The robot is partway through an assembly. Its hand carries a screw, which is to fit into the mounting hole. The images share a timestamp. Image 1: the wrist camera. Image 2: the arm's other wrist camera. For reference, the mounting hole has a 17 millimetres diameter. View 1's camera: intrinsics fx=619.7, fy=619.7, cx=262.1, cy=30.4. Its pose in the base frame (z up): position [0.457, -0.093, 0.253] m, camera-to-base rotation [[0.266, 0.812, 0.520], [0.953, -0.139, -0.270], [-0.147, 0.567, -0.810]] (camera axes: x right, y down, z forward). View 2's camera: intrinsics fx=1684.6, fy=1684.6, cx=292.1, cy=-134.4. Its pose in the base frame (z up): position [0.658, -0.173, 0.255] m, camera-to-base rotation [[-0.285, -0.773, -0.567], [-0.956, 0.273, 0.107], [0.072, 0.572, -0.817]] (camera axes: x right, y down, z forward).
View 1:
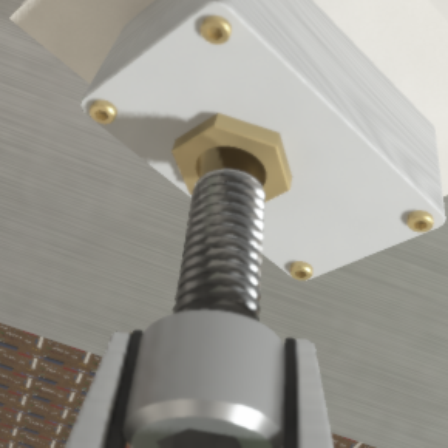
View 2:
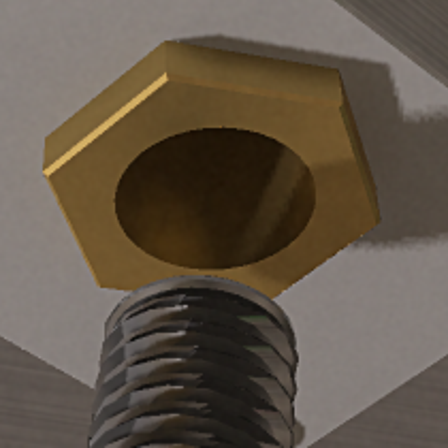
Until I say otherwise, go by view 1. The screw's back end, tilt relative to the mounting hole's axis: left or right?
Right

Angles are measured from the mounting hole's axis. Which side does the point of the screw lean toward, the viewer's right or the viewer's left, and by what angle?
The viewer's left, 6°

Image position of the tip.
(229, 192)

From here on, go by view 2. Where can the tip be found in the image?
(202, 335)

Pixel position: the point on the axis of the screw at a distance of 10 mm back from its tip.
(191, 440)

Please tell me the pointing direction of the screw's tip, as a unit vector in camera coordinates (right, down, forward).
[0.04, -0.57, 0.82]

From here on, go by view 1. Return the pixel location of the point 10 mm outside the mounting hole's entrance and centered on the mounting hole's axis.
(222, 205)

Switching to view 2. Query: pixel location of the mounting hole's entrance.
(215, 201)

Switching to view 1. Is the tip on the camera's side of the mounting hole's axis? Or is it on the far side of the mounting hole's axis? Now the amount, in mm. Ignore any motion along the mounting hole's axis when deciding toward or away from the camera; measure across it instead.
5.1 mm to the camera's side

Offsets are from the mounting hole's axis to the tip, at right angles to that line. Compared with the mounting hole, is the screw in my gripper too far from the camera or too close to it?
It's too close to the camera.

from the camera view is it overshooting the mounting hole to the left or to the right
to the right

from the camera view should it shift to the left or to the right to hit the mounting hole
to the left

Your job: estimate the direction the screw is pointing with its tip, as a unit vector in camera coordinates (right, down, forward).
[0.04, -0.57, 0.82]

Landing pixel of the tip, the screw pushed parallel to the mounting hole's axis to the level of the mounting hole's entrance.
(237, 158)

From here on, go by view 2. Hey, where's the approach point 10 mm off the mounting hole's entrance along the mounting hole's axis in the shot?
(220, 293)

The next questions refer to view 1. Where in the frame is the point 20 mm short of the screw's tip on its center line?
(220, 274)

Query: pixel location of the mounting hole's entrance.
(230, 172)

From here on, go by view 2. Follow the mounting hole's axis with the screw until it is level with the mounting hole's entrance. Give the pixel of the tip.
(198, 242)

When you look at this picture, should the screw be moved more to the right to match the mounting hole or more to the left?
right

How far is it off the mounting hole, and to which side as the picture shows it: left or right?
1.6 mm to the left
